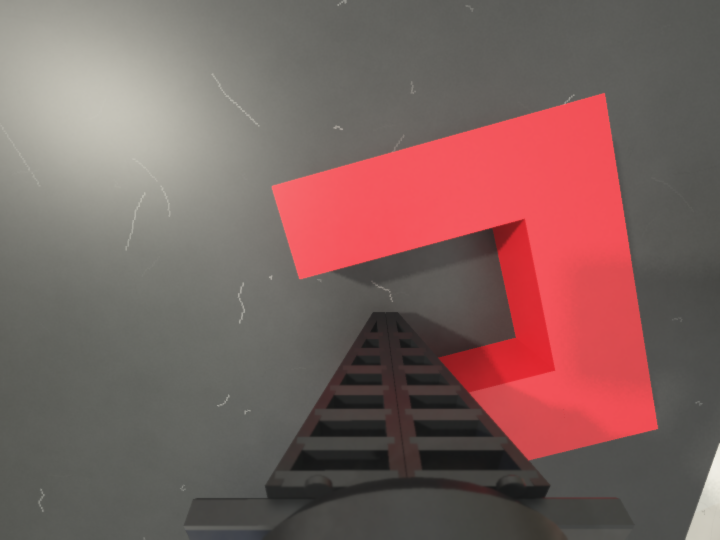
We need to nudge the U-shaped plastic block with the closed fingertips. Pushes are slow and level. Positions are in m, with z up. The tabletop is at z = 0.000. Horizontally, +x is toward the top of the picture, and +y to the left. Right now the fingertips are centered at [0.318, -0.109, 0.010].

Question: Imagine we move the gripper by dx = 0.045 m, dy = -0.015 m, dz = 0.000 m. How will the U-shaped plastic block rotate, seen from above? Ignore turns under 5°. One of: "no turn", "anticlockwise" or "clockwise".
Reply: clockwise

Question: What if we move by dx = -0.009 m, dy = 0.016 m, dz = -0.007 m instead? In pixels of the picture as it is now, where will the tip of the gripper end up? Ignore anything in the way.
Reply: [341, 334]
